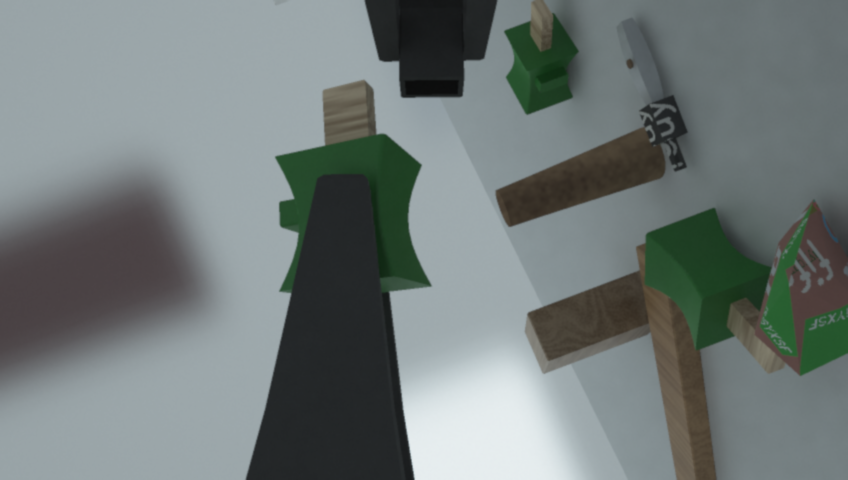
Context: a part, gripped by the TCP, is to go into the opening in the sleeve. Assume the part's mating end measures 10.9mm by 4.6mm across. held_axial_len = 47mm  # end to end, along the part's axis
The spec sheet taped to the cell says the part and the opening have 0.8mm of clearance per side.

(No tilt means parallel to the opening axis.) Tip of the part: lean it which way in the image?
Right
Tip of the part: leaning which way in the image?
Left
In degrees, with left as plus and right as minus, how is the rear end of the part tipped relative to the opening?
-5°
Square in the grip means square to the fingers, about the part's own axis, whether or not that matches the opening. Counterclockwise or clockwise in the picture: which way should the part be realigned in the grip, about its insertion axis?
clockwise
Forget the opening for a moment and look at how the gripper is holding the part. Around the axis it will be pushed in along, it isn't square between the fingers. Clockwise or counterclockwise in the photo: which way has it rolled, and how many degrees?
counterclockwise, 19 degrees
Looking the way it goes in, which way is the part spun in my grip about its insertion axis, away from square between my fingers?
Counterclockwise
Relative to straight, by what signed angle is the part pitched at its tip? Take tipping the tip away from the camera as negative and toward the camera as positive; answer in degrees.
+6°
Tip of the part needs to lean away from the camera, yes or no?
Yes
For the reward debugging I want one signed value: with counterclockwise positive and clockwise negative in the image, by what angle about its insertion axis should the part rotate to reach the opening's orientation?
-19°
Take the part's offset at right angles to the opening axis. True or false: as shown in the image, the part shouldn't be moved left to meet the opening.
True
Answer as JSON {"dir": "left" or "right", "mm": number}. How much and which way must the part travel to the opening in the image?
{"dir": "right", "mm": 19.6}
